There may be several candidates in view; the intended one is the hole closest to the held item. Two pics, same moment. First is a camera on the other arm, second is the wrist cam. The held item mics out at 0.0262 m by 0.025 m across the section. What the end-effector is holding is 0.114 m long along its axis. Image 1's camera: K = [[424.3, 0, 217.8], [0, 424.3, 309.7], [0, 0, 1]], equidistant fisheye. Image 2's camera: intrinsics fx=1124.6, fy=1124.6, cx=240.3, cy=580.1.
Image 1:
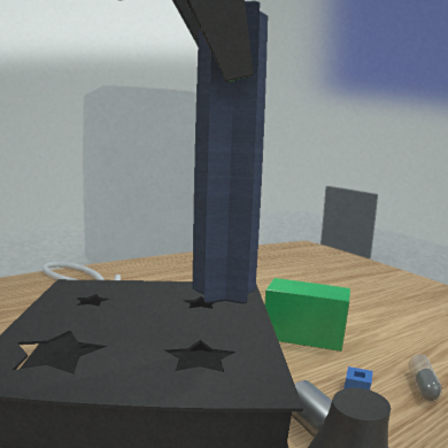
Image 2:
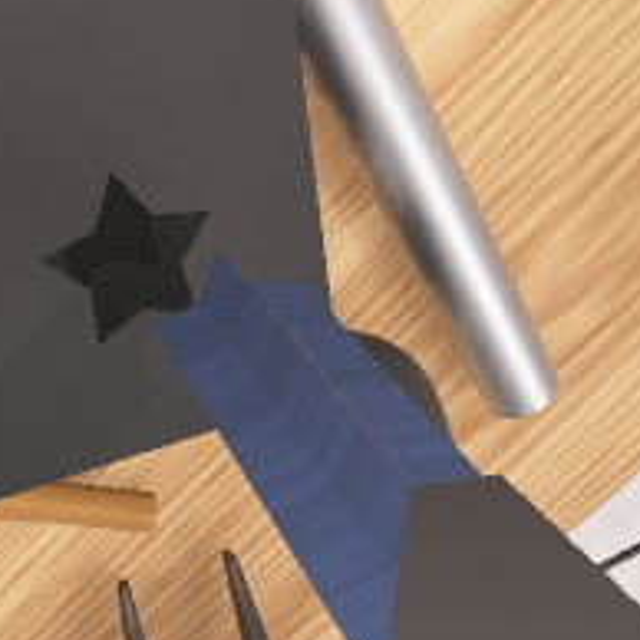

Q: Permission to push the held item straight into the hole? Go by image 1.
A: No. Shift the held item 9.4 mm left and 2.6 mm farther from the camera. Then guide it straight in.

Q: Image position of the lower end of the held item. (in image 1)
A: [224, 295]

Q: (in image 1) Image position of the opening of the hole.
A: [199, 356]

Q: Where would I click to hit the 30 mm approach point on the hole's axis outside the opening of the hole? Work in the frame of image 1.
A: [201, 290]

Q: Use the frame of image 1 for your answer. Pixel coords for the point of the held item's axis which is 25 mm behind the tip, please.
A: [226, 234]

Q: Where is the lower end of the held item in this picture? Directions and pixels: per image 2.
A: [229, 322]

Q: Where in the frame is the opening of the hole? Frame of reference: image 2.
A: [132, 262]

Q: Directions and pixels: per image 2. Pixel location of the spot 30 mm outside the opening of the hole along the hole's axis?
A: [175, 325]

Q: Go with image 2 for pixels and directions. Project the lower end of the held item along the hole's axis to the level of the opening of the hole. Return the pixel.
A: [183, 262]

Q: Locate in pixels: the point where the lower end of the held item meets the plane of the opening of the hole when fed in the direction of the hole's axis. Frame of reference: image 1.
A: [221, 359]
